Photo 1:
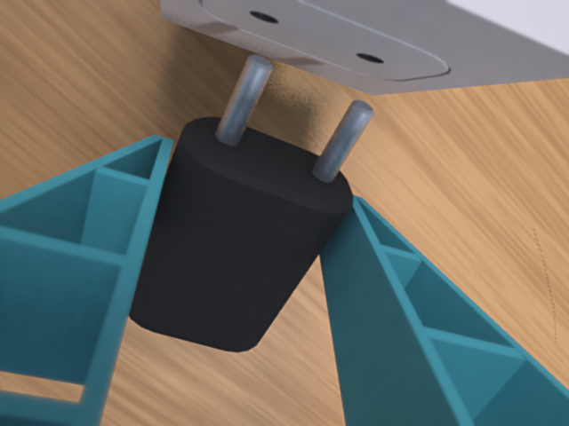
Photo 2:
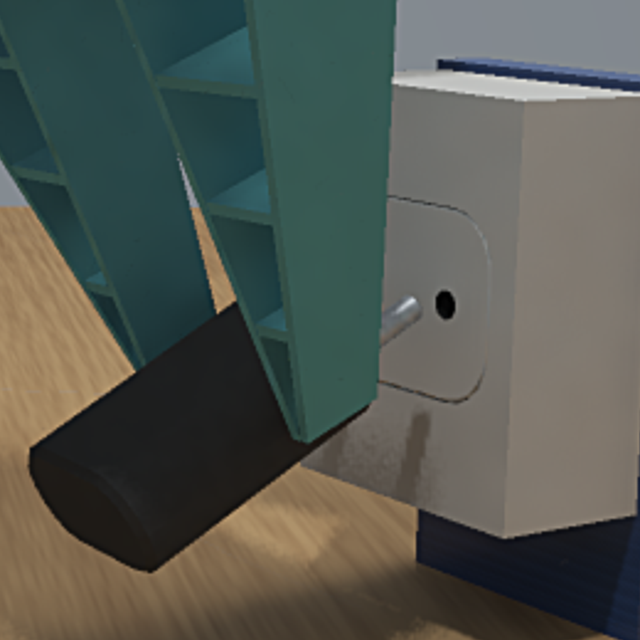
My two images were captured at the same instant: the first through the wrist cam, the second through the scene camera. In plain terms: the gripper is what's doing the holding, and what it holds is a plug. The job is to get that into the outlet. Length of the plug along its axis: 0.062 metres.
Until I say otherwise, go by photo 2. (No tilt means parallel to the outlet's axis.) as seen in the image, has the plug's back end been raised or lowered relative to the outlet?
it's been lowered.
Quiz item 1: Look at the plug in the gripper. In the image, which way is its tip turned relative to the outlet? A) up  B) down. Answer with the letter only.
A
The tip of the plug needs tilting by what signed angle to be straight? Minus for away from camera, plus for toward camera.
-11°
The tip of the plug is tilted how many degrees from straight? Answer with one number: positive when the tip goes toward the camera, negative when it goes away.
+11°
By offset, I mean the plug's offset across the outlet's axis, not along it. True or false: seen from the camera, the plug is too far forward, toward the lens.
True
